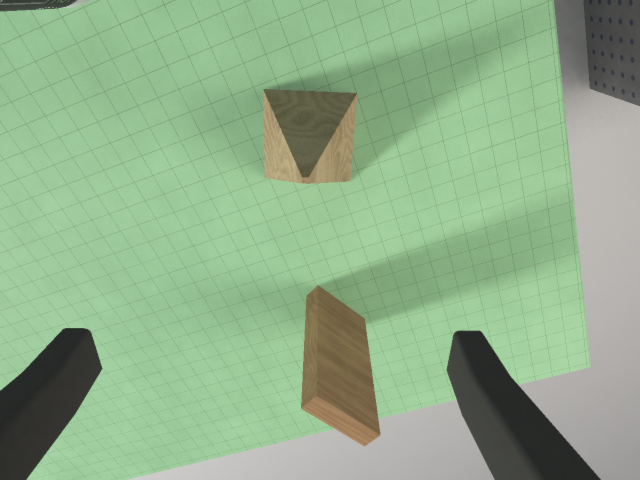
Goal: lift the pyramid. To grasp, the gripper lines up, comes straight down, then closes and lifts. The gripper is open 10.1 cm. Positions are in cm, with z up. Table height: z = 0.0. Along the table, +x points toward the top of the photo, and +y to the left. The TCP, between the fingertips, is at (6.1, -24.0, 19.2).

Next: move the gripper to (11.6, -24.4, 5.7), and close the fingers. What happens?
The fingers miss it, and close on air.

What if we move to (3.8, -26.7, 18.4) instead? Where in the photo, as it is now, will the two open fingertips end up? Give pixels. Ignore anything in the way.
(207, 388) and (515, 390)

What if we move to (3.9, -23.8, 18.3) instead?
(117, 385) and (426, 387)
